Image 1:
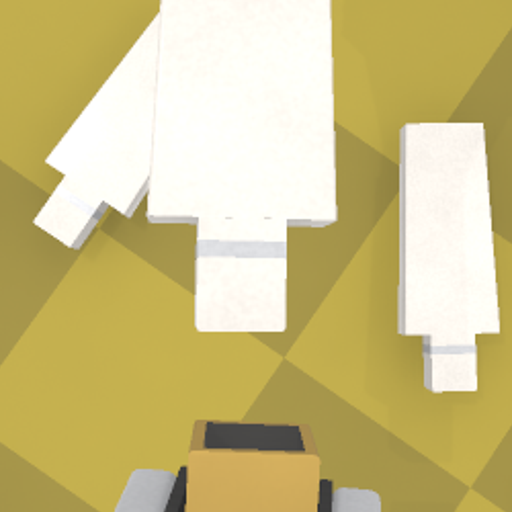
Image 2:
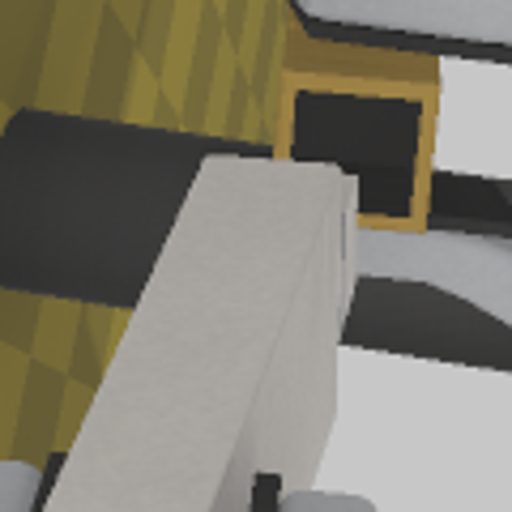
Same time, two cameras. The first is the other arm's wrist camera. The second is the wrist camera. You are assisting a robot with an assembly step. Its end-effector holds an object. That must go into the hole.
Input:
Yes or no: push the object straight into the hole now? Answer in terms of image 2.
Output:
No. Swing the object's back end 7° right, pivoting on its leading end. Twist it 4° clockwise, as seen from its back end. Shift the object 5 mm right and 2 mm toward the camera. Then slide it straight in.
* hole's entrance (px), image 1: (253, 436)
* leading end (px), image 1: (238, 330)
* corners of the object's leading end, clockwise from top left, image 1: (196, 328), (274, 329), (282, 332), (198, 331)
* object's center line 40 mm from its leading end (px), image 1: (243, 26)
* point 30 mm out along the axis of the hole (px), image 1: (266, 196)
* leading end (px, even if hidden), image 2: (297, 224)
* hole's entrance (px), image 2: (353, 154)
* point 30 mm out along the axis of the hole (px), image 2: (349, 282)
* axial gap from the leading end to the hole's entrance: 13 mm
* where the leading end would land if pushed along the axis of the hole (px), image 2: (302, 175)
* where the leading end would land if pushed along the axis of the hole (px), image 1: (233, 425)
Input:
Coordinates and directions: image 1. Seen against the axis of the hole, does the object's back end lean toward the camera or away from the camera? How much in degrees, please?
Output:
away, 7°
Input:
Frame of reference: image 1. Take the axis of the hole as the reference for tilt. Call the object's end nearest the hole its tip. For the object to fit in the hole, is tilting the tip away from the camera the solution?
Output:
Yes
